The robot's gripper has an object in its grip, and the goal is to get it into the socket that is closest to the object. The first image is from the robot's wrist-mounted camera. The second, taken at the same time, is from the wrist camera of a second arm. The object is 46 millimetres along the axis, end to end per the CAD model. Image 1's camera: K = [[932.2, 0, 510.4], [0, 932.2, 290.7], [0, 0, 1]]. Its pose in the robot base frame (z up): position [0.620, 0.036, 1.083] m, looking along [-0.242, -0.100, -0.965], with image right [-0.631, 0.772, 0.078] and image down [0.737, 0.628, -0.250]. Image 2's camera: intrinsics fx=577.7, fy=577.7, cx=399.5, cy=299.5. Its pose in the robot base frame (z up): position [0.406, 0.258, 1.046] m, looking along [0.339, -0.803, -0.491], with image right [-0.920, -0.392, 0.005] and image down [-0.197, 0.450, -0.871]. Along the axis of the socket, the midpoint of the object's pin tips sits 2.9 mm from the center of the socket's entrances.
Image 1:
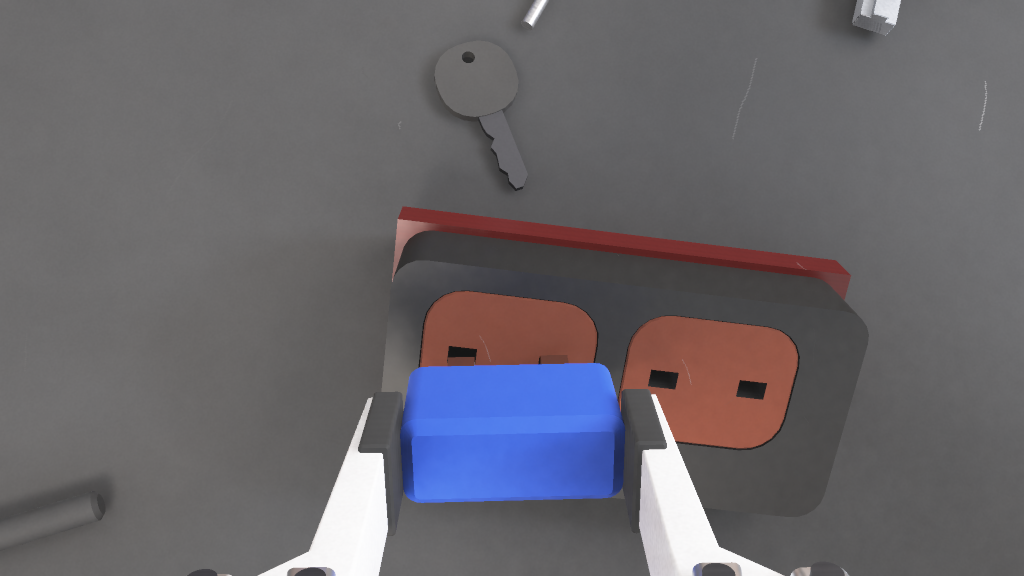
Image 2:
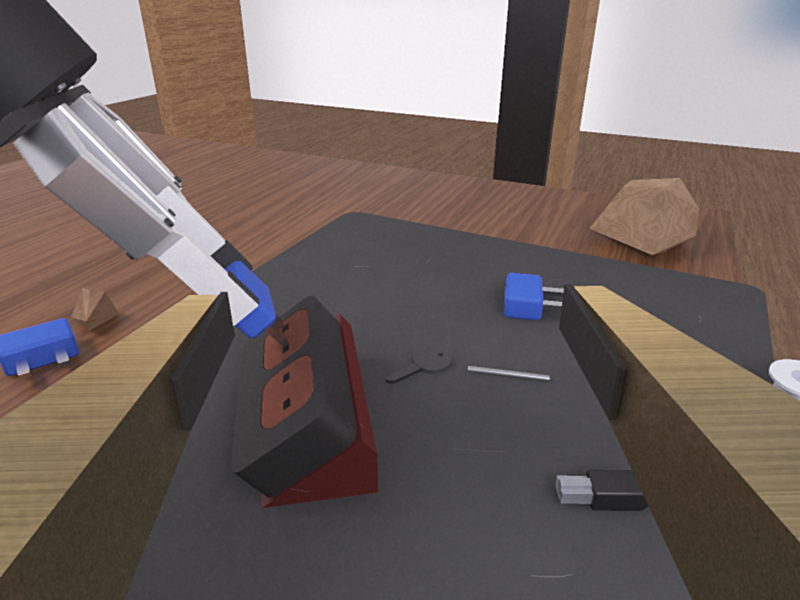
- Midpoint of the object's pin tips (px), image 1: (507, 362)
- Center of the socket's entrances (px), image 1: (507, 361)
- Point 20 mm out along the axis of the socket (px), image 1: (507, 399)
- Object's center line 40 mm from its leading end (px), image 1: (512, 450)
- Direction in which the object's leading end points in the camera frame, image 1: [-0.03, -0.37, 0.93]
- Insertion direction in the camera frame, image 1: [0.00, -0.35, 0.94]
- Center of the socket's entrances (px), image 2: (285, 337)
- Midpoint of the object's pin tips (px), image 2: (283, 333)
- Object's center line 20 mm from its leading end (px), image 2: (259, 312)
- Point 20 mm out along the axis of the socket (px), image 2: (262, 315)
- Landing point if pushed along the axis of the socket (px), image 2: (286, 337)
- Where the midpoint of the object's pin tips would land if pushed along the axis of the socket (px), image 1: (507, 357)

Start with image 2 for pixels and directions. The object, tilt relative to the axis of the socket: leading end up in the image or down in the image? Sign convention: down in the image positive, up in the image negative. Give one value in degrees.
-1

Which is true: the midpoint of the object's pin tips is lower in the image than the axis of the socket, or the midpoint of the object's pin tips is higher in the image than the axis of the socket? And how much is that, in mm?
Higher, 1 mm

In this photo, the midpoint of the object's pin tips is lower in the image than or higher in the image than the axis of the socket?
Higher

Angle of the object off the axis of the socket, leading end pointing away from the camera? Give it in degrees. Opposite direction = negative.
1

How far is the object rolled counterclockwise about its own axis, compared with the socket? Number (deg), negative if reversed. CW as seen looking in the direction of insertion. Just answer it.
8

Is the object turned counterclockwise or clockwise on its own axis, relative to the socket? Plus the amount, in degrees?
Counterclockwise, 8°

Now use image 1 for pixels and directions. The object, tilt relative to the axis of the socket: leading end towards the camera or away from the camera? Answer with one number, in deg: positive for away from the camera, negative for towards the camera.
-1

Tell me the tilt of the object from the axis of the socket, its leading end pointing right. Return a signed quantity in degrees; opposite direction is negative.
-1
